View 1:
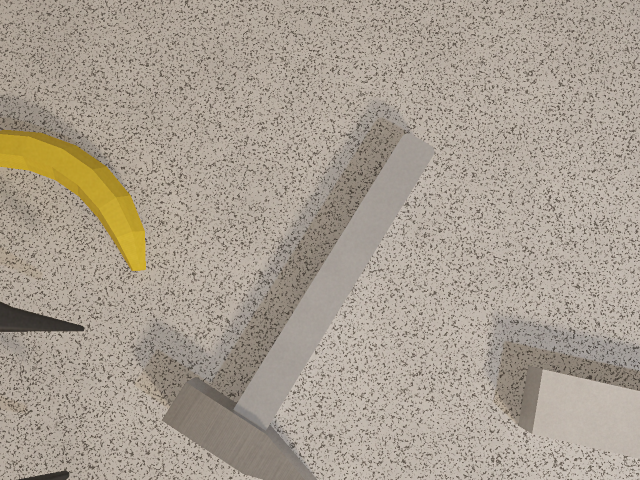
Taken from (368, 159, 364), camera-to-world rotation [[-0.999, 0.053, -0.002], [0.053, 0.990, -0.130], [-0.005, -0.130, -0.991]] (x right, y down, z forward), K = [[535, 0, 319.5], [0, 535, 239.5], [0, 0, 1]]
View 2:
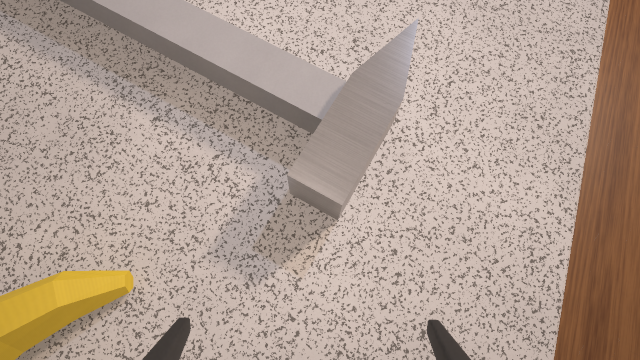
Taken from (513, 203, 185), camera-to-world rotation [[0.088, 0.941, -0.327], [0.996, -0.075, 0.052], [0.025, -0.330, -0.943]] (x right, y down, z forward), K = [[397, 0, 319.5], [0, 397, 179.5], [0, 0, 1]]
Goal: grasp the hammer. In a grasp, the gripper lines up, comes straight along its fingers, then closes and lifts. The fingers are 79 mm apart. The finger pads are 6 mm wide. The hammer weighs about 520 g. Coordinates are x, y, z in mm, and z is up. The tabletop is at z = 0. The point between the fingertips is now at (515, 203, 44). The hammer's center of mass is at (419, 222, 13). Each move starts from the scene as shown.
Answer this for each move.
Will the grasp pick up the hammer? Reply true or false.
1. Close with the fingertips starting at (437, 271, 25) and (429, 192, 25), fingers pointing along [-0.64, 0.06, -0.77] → false
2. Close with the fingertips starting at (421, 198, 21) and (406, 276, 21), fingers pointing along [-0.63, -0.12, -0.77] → false
